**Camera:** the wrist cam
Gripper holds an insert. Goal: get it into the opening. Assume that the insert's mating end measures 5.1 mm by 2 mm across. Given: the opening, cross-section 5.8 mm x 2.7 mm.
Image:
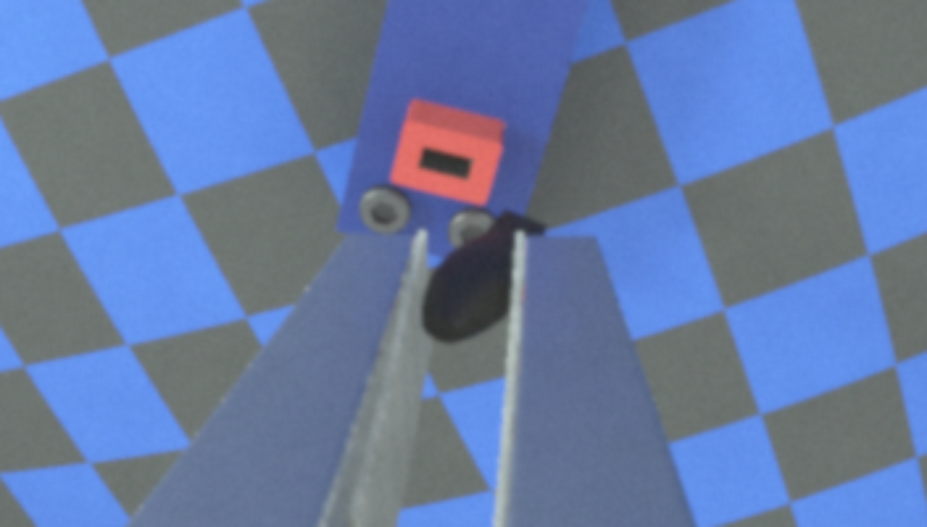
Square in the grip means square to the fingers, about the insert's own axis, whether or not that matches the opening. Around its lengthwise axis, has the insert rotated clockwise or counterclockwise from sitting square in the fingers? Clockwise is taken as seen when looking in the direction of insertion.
clockwise

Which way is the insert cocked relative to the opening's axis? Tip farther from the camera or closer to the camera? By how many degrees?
6 degrees farther

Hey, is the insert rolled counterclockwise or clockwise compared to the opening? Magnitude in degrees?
1 degree clockwise

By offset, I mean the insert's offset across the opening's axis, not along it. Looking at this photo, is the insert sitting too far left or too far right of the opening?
It's sitting too far right.

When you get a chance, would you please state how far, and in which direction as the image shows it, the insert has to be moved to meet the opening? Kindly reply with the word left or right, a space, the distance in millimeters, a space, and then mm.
left 10 mm

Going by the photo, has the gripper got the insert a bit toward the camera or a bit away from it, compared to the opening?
A bit away from the camera, 3 mm.

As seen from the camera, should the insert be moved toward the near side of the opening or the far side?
near

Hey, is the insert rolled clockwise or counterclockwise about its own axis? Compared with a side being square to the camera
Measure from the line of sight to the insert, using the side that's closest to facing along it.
counterclockwise

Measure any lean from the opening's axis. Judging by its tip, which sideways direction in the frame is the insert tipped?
Right

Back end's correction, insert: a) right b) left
a
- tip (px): (524, 224)
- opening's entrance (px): (445, 163)
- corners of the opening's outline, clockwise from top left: (423, 147), (473, 159), (467, 179), (418, 167)
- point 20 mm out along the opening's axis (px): (426, 253)
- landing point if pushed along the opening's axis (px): (525, 192)
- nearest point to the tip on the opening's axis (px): (439, 194)
